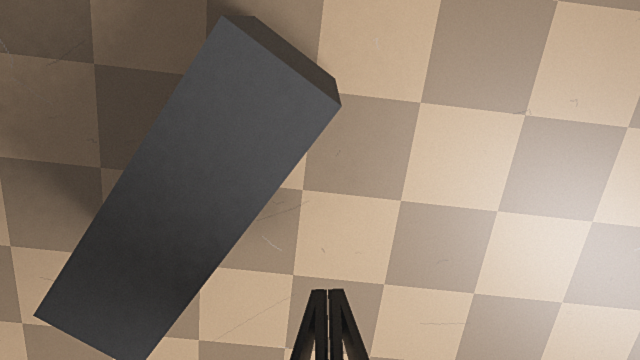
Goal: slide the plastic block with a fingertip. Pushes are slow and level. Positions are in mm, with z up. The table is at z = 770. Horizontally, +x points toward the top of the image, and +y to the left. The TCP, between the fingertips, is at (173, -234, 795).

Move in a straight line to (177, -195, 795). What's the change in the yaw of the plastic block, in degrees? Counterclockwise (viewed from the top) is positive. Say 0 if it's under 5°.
-18

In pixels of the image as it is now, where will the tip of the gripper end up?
(152, 285)

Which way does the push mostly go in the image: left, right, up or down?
left

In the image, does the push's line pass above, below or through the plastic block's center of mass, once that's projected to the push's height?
Below it
